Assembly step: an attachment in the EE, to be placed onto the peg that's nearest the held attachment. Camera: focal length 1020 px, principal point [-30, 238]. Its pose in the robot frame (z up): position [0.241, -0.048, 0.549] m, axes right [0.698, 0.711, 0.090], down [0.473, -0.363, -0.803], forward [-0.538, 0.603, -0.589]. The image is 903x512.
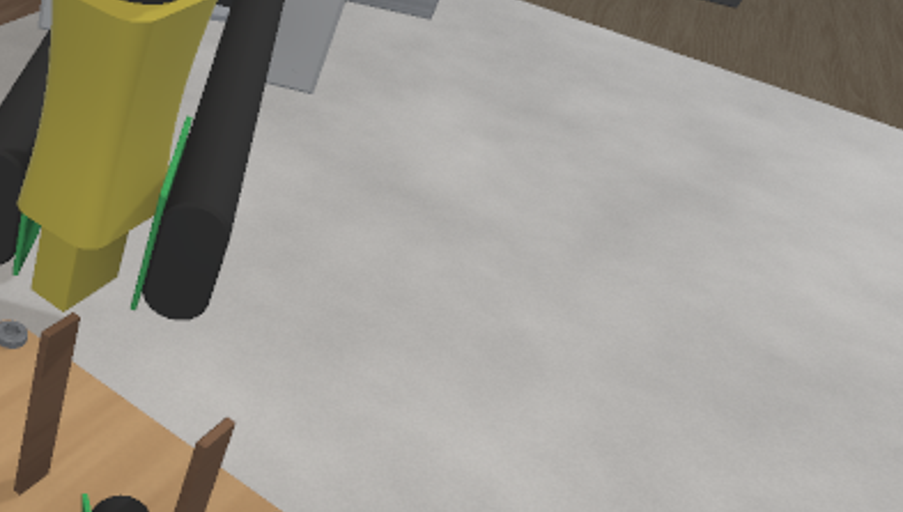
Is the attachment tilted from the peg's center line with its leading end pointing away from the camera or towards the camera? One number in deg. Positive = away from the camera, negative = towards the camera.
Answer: 2
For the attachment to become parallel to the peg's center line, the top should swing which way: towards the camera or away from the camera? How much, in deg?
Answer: Away, 2°
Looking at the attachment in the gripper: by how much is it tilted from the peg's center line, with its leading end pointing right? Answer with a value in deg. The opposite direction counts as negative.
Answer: -1
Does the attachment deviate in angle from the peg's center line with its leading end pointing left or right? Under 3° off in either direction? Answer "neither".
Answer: neither
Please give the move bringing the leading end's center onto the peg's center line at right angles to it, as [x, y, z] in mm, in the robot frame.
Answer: [-2.9, 2.8, 0.0]
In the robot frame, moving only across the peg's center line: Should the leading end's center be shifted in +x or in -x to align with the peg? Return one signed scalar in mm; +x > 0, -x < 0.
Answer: -2.9
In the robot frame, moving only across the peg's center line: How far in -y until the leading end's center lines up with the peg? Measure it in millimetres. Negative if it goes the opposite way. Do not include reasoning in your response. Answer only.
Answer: -2.8
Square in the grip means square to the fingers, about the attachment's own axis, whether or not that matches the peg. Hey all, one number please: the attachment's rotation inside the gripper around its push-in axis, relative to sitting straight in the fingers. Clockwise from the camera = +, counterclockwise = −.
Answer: 26°
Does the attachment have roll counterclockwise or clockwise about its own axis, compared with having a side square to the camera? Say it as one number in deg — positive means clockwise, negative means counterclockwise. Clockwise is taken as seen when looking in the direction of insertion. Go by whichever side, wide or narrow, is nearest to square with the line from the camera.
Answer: 33
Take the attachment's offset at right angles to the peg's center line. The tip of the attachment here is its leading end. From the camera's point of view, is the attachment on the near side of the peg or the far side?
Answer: The near side.
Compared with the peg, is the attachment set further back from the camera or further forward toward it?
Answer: Further forward
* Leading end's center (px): [74, 283]
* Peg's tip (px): [61, 322]
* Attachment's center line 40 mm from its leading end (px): [128, 28]
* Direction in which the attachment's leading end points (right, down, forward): [-0.10, 0.78, 0.62]
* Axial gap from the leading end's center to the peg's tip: 10.8 mm
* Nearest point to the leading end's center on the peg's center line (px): [72, 266]
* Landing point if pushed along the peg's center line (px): [63, 340]
